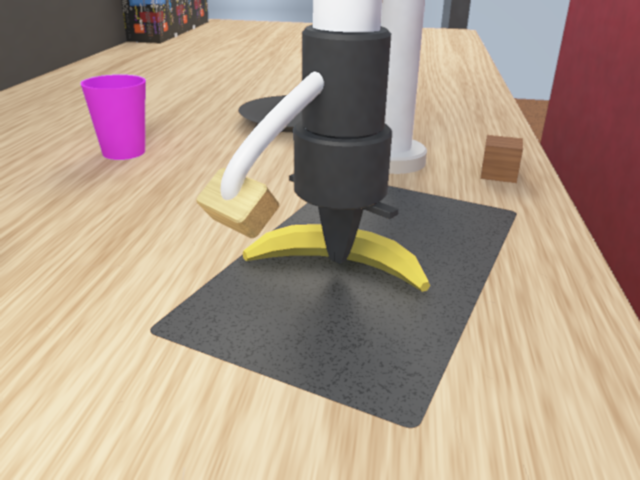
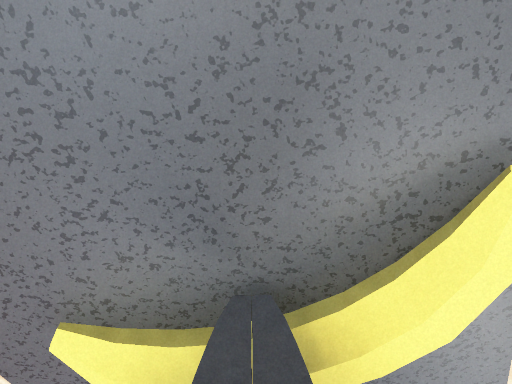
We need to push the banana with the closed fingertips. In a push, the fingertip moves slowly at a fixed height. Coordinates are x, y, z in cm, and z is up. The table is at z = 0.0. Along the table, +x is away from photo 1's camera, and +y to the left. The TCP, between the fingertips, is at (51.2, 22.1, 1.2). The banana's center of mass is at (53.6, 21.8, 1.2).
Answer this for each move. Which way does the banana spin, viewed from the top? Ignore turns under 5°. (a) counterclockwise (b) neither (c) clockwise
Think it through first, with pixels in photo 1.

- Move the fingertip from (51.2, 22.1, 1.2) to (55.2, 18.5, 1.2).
Center of mass: (340, 247)
Path: (337, 260) to (374, 240)
Looking along the push, its line passes 1.4 cm right of the center of mass.
Pushing on the right turns it counterclockwise.
Answer: a
